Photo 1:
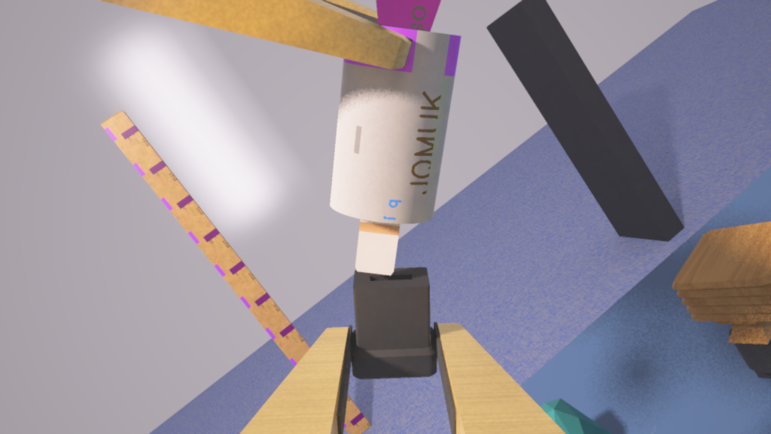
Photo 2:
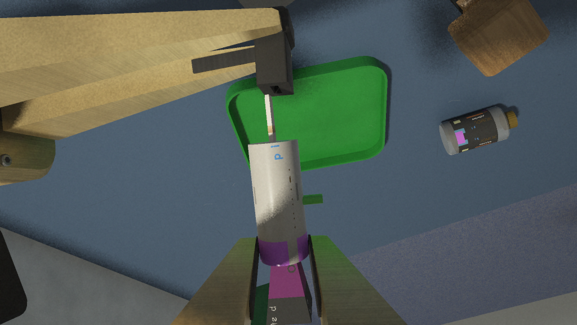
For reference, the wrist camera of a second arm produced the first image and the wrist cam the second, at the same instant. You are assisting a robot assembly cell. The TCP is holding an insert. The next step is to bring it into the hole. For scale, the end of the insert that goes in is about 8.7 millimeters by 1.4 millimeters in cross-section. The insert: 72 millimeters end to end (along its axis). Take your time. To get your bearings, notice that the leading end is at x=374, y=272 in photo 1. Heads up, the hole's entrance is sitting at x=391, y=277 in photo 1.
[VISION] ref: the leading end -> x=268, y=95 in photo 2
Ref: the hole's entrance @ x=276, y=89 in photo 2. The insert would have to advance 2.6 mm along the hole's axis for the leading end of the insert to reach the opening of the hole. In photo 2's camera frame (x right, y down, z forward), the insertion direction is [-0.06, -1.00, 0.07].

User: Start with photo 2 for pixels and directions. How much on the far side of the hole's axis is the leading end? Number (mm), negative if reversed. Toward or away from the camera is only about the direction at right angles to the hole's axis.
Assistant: -3.4

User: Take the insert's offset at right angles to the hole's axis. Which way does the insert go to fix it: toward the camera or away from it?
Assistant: Away from the camera, 3.4 mm.

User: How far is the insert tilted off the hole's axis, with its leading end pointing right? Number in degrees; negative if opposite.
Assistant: -2.4

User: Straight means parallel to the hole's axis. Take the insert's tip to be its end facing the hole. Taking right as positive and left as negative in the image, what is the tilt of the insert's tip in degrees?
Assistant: -2.4°

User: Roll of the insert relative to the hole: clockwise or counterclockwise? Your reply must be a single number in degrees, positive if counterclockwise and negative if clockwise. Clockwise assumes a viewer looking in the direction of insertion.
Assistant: -2.0

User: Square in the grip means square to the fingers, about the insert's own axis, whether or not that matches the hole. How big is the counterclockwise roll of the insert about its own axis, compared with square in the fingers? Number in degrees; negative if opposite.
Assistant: +5.4

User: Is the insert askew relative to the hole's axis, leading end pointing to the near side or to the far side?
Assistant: Near side

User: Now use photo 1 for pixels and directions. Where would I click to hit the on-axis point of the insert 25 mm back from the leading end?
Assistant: x=387, y=165

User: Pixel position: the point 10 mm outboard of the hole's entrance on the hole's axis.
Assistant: x=389, y=237

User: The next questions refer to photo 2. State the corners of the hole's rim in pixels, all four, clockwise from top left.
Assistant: x=269, y=86, x=277, y=85, x=282, y=92, x=274, y=93

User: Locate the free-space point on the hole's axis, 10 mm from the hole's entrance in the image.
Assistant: x=278, y=119

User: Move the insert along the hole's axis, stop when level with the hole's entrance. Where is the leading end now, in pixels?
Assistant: x=267, y=87

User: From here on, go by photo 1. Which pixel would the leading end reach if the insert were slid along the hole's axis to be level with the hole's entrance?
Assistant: x=374, y=282

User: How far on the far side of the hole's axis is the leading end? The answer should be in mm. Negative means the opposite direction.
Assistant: -2.1

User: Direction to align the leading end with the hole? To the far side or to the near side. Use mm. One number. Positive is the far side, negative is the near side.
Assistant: +2.1
